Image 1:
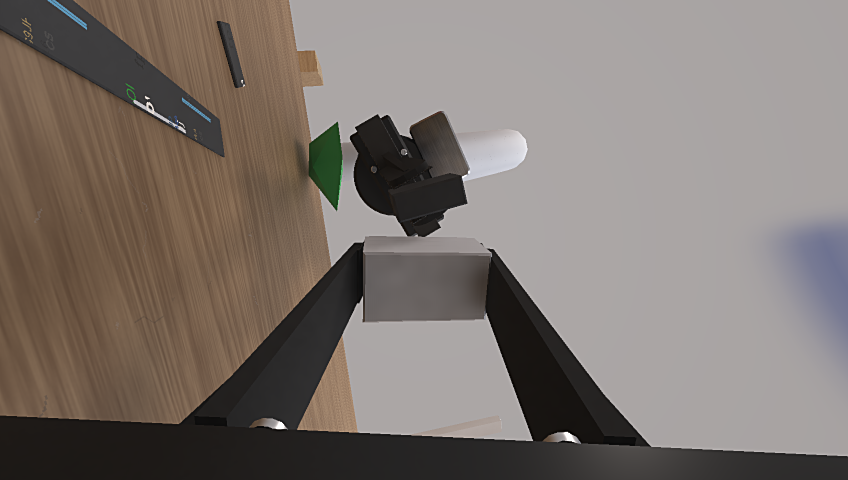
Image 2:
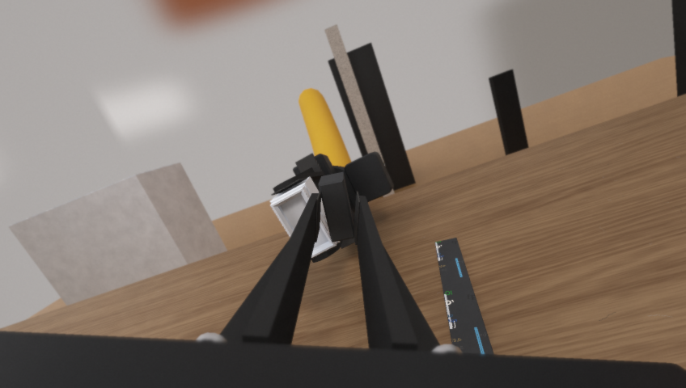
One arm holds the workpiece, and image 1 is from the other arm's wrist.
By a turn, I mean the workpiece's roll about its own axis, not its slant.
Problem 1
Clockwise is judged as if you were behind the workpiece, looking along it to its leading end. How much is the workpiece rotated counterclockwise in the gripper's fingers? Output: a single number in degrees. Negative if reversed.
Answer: 15
